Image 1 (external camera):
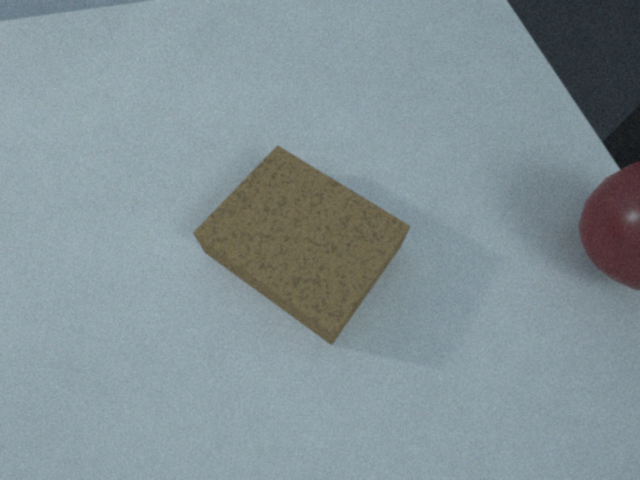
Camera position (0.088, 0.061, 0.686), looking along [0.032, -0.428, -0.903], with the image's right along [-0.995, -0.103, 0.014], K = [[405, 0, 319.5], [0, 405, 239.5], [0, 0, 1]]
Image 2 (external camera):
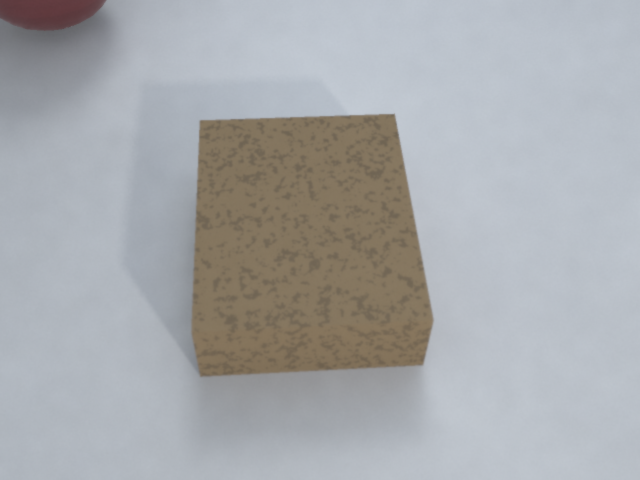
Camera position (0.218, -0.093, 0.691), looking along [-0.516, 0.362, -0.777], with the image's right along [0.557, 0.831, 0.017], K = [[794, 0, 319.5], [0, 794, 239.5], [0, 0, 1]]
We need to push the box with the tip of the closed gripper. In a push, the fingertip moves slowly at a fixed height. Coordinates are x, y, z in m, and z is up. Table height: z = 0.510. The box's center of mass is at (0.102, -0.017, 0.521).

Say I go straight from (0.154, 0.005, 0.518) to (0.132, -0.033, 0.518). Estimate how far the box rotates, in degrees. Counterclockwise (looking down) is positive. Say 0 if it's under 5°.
-36
